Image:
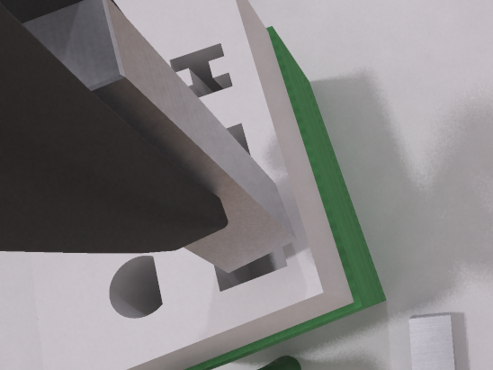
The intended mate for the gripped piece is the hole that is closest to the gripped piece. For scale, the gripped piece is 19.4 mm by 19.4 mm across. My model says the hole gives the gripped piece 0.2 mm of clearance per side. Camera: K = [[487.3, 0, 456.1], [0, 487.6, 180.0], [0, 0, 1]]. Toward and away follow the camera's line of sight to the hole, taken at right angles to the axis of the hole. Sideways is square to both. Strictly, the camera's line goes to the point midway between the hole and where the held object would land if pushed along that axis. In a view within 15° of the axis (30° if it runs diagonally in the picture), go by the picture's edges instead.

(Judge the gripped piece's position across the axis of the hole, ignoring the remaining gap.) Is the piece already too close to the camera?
Yes
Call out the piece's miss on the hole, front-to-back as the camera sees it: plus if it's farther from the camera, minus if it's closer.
-3.0 mm
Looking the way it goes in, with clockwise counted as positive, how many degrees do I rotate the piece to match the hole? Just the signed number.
+6.3
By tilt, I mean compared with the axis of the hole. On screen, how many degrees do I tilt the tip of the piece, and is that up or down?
6.8°, up
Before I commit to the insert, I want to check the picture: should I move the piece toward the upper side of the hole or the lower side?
Move it toward the lower side in the picture.
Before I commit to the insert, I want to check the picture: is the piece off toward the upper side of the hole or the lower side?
It's off toward the upper side in the picture.
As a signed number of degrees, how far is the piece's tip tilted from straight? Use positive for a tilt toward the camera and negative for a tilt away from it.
+6.1°
